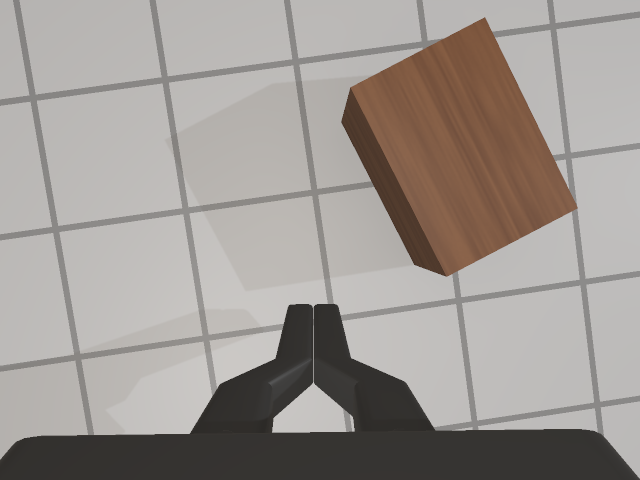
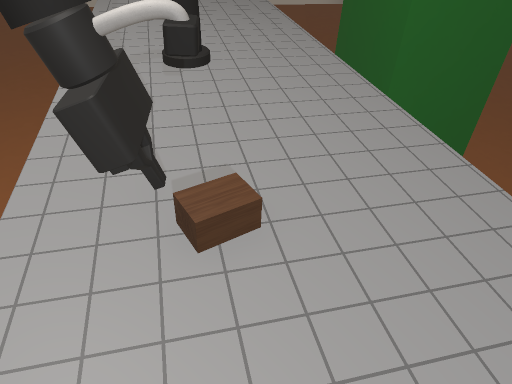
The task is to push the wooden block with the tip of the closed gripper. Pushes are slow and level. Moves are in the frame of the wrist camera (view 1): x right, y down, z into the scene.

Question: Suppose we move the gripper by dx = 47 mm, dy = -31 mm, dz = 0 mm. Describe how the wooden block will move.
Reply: It slides, and turns counterclockwise by about 25° (seen from above).
